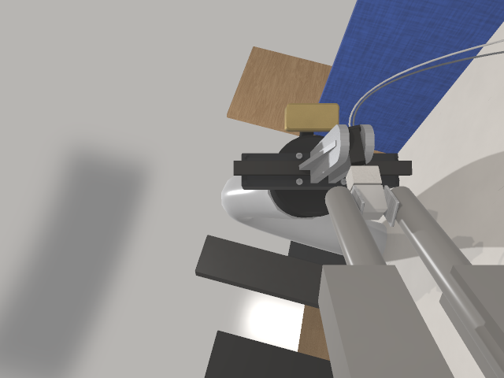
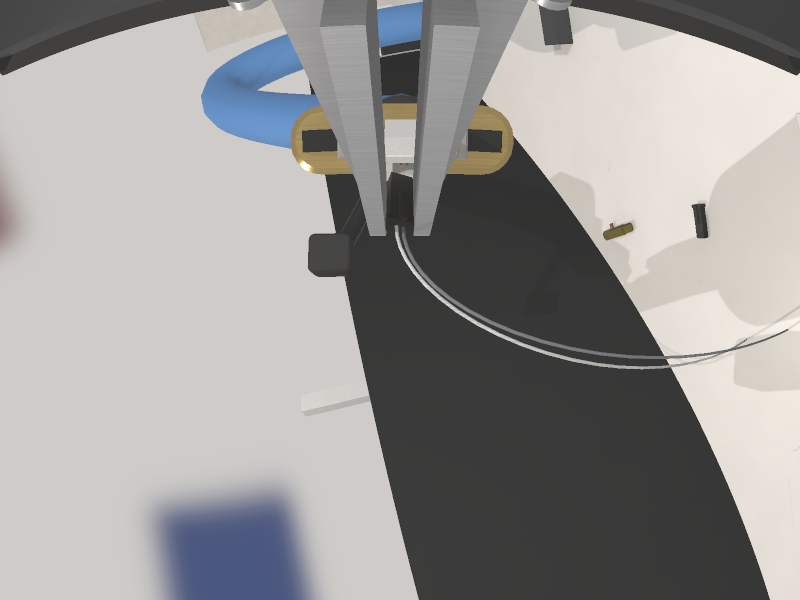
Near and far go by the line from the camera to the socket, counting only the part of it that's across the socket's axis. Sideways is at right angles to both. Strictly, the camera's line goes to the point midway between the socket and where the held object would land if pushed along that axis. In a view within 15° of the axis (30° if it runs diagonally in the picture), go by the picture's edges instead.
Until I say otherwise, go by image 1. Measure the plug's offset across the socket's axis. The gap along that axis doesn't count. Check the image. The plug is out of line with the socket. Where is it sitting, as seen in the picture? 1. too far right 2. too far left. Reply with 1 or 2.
2

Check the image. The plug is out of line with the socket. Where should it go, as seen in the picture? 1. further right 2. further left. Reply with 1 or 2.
1

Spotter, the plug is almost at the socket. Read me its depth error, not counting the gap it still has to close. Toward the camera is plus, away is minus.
+2.0 mm

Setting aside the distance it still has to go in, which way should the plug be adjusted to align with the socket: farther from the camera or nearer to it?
Farther
